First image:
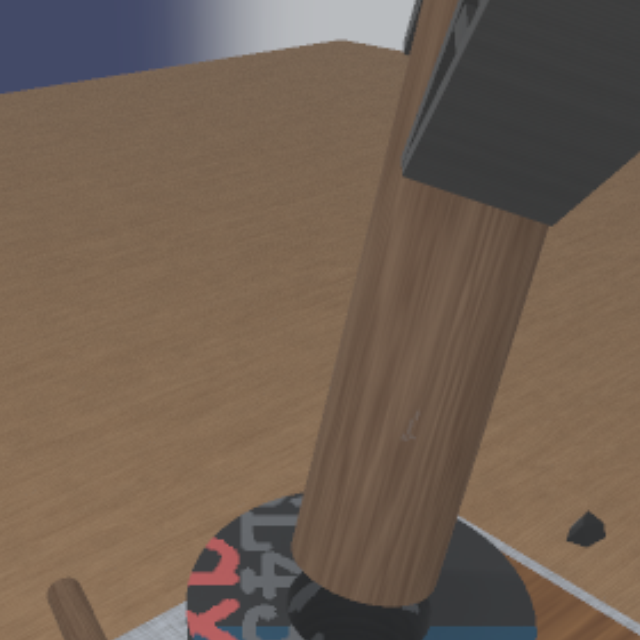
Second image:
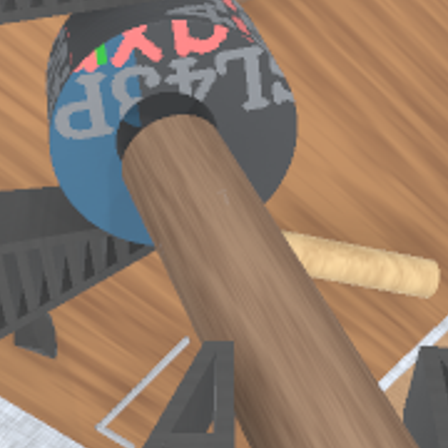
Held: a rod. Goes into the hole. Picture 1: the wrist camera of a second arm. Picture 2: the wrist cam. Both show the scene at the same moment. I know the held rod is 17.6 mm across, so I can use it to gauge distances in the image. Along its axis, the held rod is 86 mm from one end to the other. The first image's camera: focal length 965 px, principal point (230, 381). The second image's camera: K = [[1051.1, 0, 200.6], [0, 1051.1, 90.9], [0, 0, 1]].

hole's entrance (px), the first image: (358, 605)
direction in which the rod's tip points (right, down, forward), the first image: [-0.18, 0.91, 0.38]
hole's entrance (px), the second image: (167, 139)

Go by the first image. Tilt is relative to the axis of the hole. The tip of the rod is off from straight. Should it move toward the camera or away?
away

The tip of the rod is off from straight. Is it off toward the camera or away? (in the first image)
toward
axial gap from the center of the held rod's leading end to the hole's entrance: 7.5 mm
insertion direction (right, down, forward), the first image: [0.00, 0.84, 0.54]
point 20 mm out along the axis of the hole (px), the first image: (371, 478)
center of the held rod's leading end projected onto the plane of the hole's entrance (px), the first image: (359, 606)

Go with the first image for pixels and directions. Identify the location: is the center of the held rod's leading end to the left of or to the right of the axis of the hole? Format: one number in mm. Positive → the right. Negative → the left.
0.1

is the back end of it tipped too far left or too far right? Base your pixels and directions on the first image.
right

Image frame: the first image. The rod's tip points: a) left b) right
a
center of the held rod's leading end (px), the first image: (363, 561)
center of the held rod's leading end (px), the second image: (172, 159)
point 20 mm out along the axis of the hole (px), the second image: (183, 195)
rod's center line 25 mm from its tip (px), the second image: (226, 256)
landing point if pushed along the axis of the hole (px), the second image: (166, 139)
